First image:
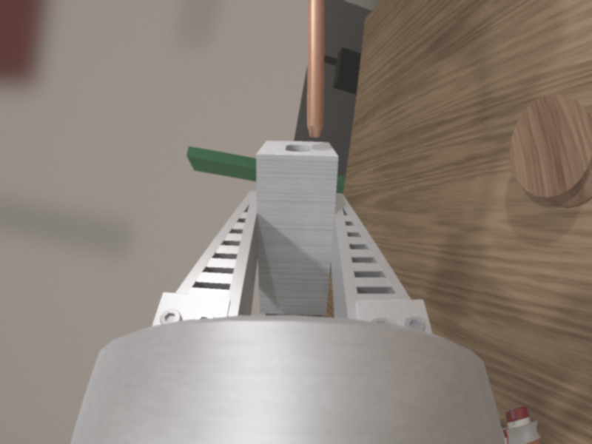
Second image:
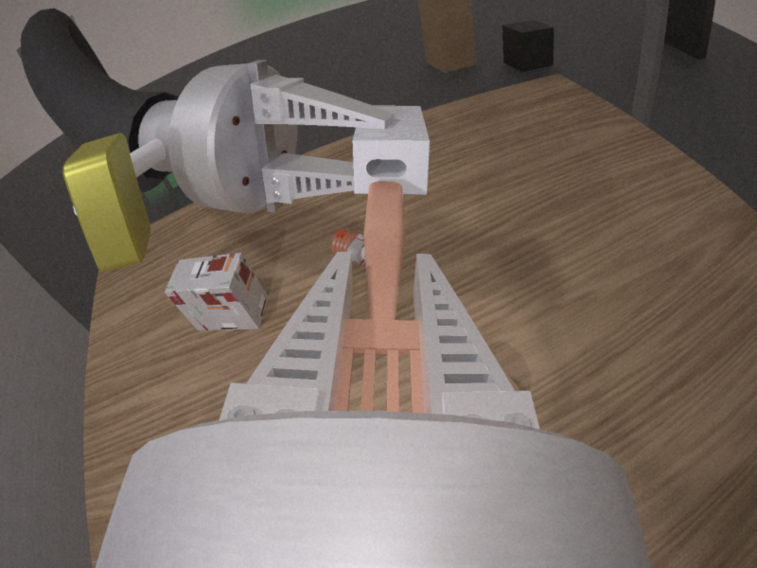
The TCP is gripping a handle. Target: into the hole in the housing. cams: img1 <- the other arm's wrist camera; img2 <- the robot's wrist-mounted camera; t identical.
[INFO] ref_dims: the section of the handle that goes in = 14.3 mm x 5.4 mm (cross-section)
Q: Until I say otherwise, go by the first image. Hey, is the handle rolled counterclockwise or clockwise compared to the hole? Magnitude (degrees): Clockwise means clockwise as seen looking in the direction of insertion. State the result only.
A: clockwise, 1.1°
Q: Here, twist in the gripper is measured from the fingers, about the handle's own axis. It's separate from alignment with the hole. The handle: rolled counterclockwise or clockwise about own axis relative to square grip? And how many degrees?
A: 0.0°
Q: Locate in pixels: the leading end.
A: (314, 135)
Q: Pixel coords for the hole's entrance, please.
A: (298, 147)
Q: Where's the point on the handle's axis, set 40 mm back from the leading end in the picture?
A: (315, 23)
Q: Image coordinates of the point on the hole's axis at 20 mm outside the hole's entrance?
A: (299, 91)
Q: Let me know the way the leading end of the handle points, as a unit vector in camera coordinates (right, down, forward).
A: [-0.01, 0.93, 0.37]
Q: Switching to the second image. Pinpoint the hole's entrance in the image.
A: (386, 168)
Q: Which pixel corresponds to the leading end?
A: (385, 184)
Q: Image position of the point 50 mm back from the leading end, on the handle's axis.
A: (384, 246)
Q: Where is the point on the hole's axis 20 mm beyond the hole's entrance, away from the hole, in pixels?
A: (385, 188)
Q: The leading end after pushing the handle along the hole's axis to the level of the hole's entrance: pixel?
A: (385, 180)
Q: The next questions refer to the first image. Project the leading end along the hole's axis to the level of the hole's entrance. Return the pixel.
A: (314, 148)
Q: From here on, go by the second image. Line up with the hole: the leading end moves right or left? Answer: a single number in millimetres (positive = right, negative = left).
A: +0.1
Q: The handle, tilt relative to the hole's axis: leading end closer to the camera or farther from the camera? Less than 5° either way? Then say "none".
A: none
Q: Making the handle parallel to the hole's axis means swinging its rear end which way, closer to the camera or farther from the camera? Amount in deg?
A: farther, 1.2°
